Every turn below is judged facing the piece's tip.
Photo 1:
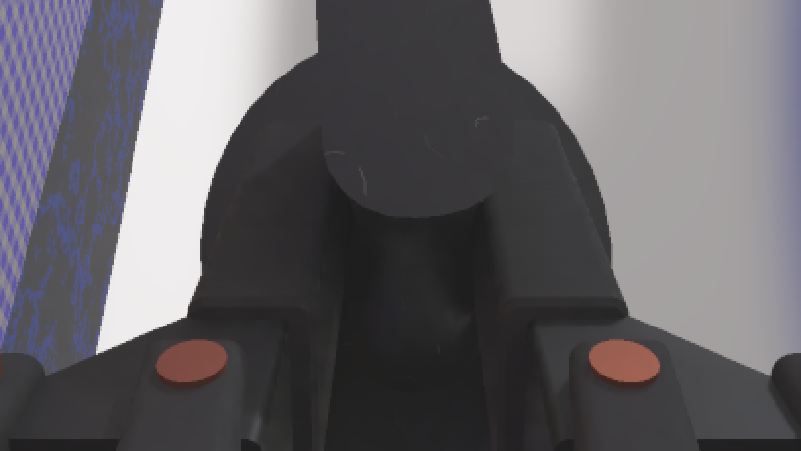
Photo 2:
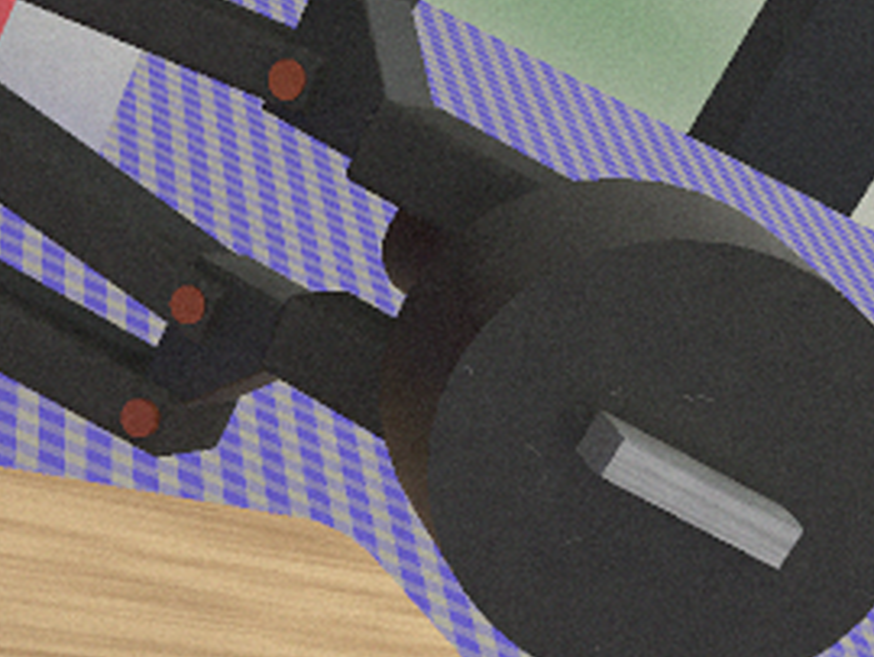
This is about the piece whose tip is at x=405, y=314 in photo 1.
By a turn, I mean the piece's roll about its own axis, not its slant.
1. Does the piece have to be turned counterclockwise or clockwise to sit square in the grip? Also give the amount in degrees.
Counterclockwise, 6 degrees
